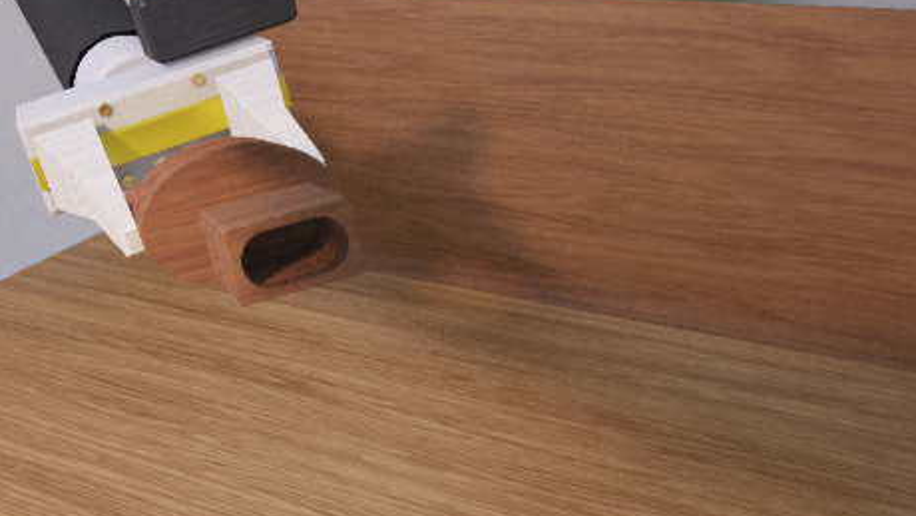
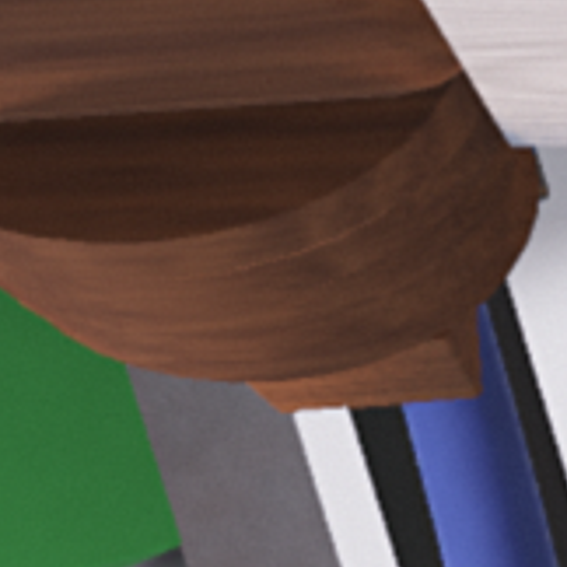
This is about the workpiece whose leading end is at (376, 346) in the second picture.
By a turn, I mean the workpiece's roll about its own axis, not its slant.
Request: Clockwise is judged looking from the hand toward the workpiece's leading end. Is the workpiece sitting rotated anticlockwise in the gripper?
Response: Yes

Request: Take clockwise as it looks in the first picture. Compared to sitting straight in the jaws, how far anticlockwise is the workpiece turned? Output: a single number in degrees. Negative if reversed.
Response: -5

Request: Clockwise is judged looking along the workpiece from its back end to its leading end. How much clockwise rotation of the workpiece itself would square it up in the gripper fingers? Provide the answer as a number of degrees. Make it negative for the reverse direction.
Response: +5

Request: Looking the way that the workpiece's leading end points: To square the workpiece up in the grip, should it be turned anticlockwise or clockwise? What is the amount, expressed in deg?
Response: Clockwise, 5°
